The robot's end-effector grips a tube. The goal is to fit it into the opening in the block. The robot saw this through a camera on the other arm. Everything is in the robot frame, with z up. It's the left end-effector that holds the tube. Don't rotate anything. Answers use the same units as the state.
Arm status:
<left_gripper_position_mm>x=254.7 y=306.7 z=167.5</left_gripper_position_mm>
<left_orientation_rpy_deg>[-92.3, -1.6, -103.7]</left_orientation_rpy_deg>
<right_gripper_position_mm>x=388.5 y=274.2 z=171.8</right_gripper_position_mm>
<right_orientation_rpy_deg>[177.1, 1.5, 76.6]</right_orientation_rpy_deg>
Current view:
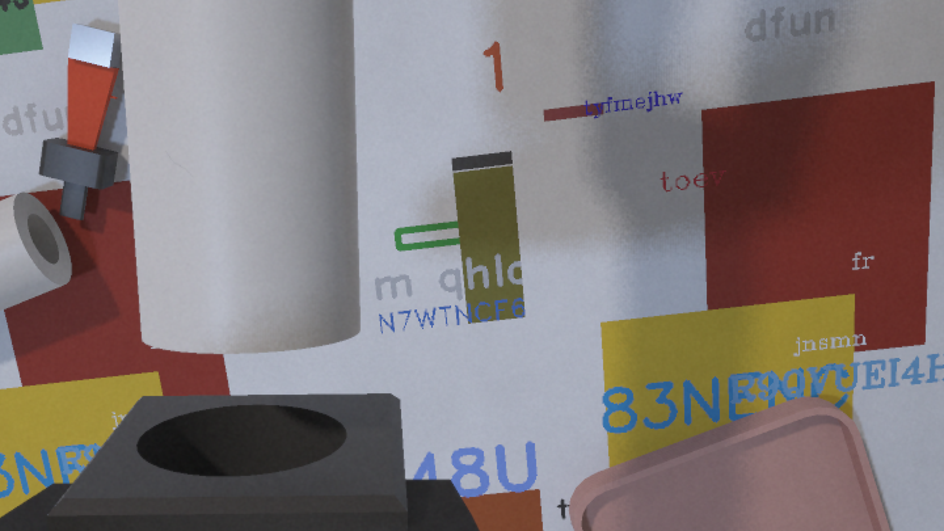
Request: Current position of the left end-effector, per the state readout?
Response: x=254.7 y=306.7 z=167.5
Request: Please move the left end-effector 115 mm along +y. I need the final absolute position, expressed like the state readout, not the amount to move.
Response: x=254.7 y=421.7 z=167.5
